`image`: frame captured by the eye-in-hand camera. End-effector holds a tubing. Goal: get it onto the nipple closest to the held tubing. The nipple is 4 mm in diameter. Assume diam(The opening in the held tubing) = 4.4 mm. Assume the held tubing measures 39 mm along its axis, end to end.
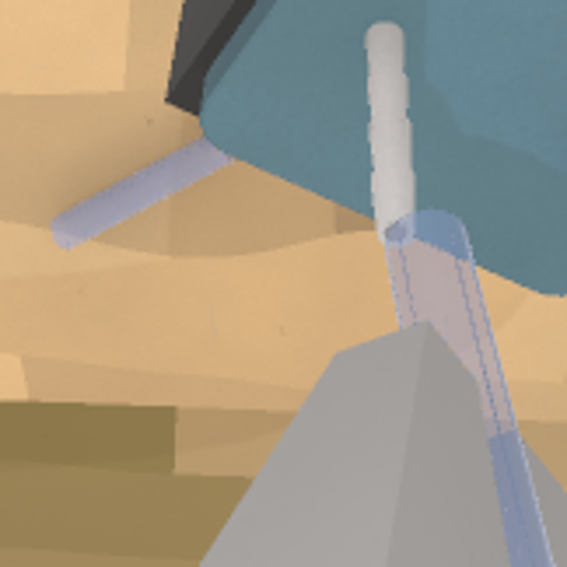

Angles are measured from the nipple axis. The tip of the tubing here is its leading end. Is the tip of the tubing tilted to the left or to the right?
The tip is tilted to the left.

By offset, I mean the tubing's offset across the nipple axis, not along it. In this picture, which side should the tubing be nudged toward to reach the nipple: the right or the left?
It should be nudged toward the left.

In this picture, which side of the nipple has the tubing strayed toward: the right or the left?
It has strayed toward the right.

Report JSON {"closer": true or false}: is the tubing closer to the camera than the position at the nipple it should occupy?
{"closer": true}
